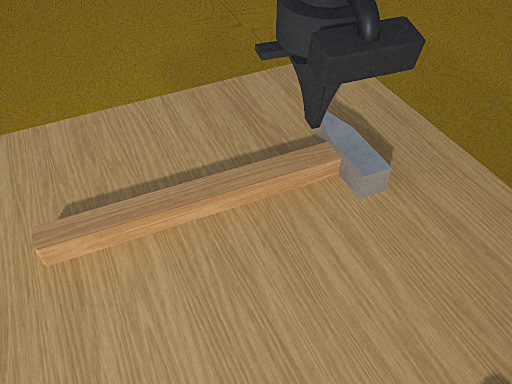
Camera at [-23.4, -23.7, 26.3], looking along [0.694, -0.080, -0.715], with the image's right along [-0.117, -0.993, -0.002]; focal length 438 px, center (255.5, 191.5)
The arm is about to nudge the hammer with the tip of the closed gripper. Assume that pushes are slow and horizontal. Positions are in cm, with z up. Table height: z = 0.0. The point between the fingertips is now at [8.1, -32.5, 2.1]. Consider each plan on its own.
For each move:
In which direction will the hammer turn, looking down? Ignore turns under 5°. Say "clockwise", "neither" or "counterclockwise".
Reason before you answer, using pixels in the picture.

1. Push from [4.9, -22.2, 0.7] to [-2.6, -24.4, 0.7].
Center of mass: [329, 159]
Path: [200, 167] to [233, 232]
Looking along the push, its line passes 10.4 cm right of the center of mass.
Pushing on the right turns it counterclockwise.
Answer: counterclockwise

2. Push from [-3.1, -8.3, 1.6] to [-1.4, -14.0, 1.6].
Center of mass: [329, 159]
Path: [3, 251] to [90, 225]
Looking along the push, its line passes 0.3 cm left of the center of mass.
That leaves almost no lever to turn it.
Answer: neither

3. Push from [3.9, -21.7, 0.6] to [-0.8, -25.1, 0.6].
Center of mass: [329, 159]
Path: [195, 176] to [240, 214]
Looking along the push, its line passes 9.5 cm right of the center of mass.
Pushing on the right turns it counterclockwise.
Answer: counterclockwise
